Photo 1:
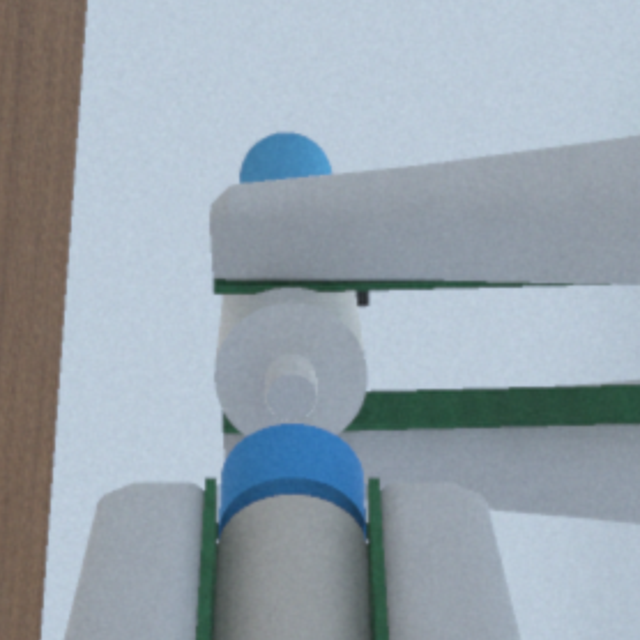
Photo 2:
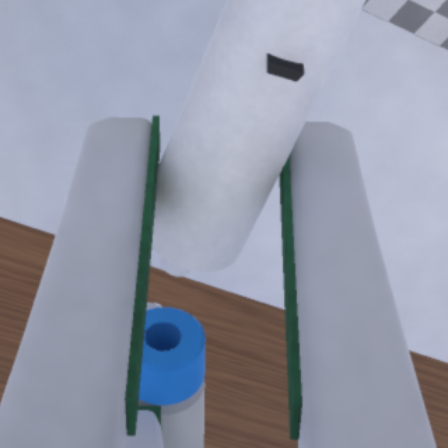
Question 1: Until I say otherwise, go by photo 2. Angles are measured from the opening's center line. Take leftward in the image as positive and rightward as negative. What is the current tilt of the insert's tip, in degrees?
18°
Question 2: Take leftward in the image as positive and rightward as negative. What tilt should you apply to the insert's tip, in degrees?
-18°
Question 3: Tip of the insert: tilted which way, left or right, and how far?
18° to the left
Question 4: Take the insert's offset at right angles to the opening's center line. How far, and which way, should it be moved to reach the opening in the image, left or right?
1.5 mm left
